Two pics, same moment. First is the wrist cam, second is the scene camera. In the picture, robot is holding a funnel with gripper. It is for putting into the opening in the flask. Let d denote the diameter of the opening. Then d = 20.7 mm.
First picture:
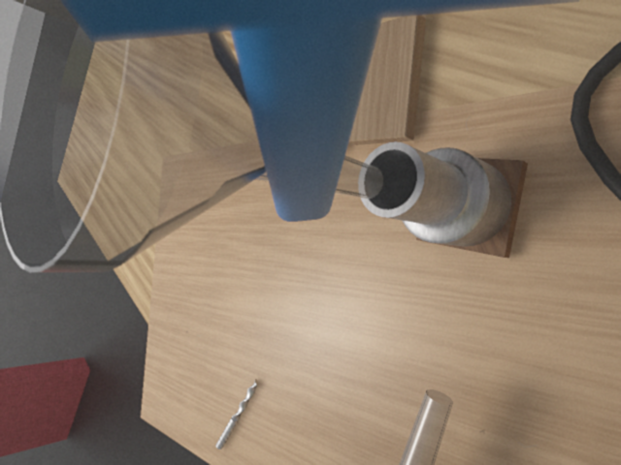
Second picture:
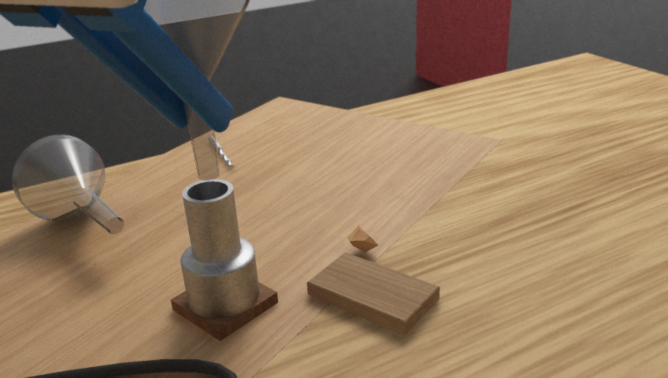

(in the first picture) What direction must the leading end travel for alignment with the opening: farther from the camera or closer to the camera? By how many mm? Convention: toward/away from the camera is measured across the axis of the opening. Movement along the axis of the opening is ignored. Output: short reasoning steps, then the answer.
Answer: The first picture: leading end at (369, 182), opening at (389, 179)
The second picture: leading end at (208, 175), opening at (207, 190)
Let g be the gap along the axis, d the offset away from the first picture's camera, and s the offset downward in the first picture
s ≈ 2.8 mm
In the first picture it looks 6.1 mm out along the axis: 0.54 g + 0.84 d - 0.01 s = 6.1
In the second picture it looks 7.3 mm out along the axis: 0.89 g + 0.19 d + 0.4 s = 7.3
Solving: g = 6.2 mm, d = 3.3 mm
Answer: Closer, 3.3 mm
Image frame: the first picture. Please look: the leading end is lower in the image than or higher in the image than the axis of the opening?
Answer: Lower
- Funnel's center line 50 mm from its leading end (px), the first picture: (254, 150)
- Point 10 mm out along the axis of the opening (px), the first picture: (373, 174)
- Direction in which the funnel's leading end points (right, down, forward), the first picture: [0.66, 0.08, 0.74]
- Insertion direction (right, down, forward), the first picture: [0.66, 0.08, 0.74]
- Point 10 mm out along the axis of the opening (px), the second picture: (205, 172)
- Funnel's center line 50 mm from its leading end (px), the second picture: (194, 81)
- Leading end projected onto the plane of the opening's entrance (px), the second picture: (210, 186)
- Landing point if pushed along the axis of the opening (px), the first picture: (379, 185)
